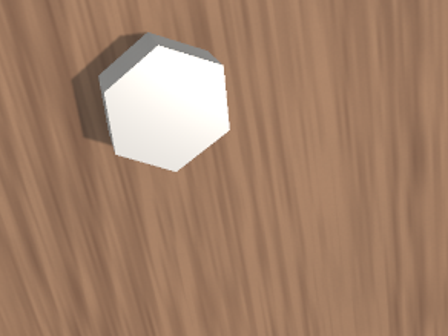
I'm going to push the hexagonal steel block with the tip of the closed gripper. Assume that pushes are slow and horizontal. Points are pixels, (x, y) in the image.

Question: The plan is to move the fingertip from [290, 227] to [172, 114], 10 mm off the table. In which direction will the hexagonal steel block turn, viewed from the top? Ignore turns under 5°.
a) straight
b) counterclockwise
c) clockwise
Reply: a
